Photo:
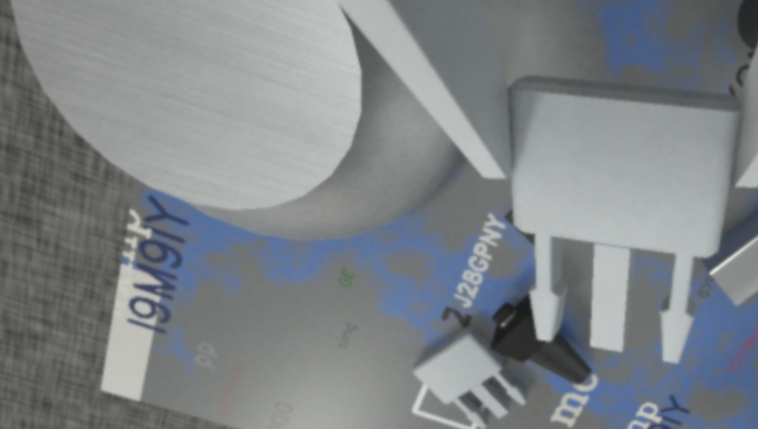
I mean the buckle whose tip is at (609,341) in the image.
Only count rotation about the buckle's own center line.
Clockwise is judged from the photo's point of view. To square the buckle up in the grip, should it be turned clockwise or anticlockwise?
anticlockwise
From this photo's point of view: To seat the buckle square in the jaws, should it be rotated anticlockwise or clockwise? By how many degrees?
11° anticlockwise
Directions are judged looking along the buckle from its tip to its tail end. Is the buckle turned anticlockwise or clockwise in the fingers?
anticlockwise
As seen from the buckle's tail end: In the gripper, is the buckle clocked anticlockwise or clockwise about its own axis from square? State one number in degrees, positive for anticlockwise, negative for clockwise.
-11
